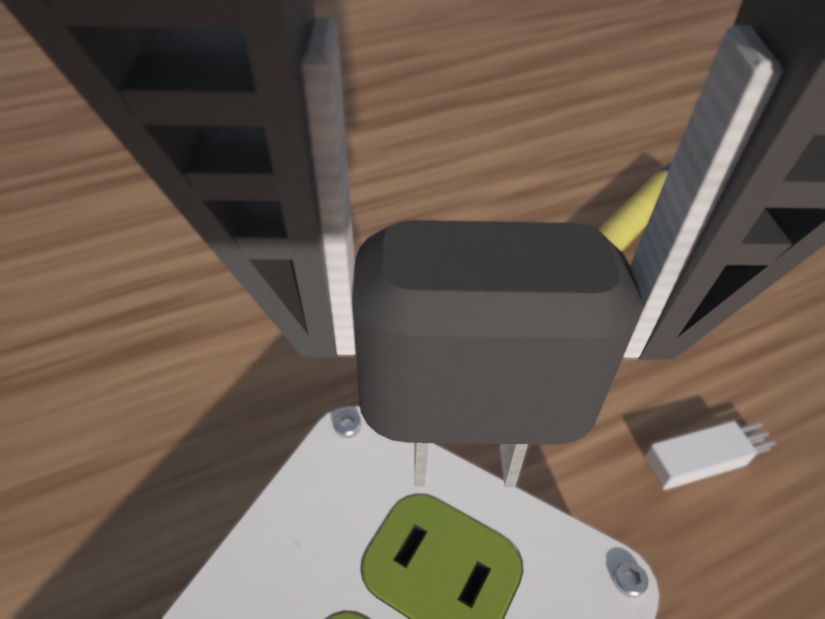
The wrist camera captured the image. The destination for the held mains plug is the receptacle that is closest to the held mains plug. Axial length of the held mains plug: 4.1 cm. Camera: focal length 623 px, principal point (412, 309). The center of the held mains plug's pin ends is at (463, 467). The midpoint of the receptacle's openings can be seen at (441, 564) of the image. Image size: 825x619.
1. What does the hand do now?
Tilt the held mains plug's upper end 3° closer to the camera, pivoting on its tip. Roll it 31° clockwise, as seen from its upper end. Shift the held mains plug 0.7 mm left and 4.3 mm closer to the camera. Then push it straight in.
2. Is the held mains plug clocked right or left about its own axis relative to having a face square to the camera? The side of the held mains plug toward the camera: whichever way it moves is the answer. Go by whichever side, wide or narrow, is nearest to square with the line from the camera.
Right
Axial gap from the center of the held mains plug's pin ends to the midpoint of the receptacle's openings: 28.0 mm
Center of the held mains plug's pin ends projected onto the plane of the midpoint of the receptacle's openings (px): (450, 541)
